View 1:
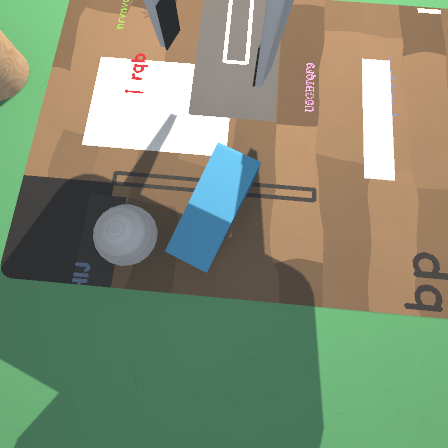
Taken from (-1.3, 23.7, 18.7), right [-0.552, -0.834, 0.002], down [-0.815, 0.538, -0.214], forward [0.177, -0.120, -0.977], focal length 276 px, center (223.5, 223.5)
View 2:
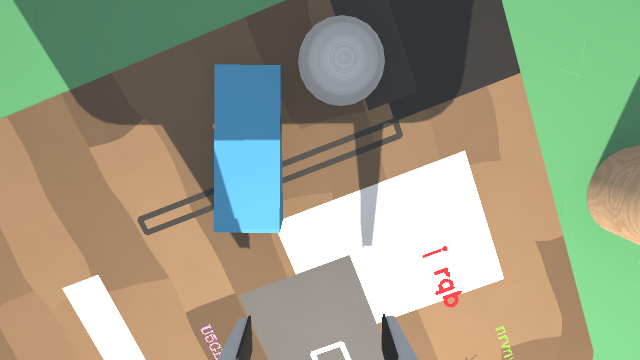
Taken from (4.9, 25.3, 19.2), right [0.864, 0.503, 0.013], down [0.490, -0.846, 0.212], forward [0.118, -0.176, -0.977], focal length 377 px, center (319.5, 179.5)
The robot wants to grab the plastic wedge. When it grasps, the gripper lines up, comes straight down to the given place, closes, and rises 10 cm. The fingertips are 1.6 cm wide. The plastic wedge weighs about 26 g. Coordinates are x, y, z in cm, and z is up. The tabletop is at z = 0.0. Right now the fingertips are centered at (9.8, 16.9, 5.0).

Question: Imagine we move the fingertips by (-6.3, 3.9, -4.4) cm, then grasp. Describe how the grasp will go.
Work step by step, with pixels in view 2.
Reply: Open fingertips: (191, 163) and (301, 162)
Their height above the table: 0.5 cm
Way in: clear.
The fingers overlap it by 1.0 cm from their tips.
Width at the pads: 3.1 cm
Once gripped, the pads press on it head-on.
Weight: about 26 g
Center of mass: (249, 167), 0.2 cm horizontally from the middle of where it's gripped
The pads can hold that.
Answer: It's held firmly, and lifts cleanly.
